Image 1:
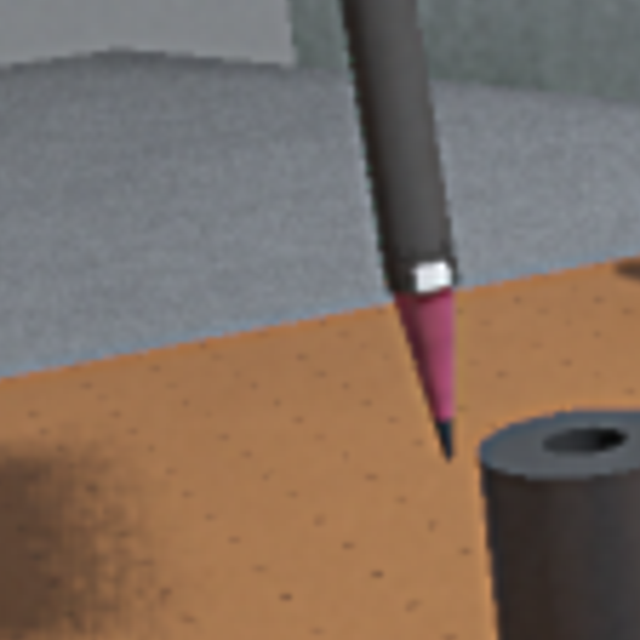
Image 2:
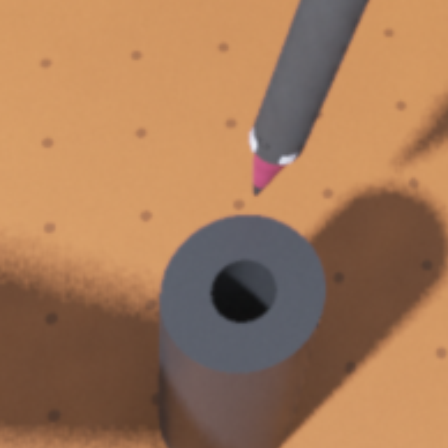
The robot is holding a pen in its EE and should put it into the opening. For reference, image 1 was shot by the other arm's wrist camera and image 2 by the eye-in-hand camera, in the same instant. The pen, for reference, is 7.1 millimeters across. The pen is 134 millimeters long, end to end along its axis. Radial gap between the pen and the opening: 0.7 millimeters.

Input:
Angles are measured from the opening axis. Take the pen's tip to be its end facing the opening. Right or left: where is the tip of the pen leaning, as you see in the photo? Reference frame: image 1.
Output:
right

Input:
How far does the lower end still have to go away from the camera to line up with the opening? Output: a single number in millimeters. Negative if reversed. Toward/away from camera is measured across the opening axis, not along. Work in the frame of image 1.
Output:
+2

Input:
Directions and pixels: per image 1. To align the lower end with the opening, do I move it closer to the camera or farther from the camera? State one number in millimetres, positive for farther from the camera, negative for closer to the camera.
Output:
+2

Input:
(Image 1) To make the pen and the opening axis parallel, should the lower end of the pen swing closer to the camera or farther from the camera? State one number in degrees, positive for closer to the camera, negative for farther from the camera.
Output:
-6
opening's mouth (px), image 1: (584, 440)
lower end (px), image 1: (449, 460)
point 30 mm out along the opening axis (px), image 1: (556, 137)
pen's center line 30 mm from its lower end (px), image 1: (401, 151)
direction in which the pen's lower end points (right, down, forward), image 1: [0.14, 0.98, 0.16]
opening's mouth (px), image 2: (243, 291)
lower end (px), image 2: (256, 193)
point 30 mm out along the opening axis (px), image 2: (256, 202)
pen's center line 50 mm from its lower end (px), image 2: (330, 10)
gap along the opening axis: 0 mm
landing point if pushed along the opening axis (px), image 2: (255, 194)
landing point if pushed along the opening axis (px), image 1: (449, 462)
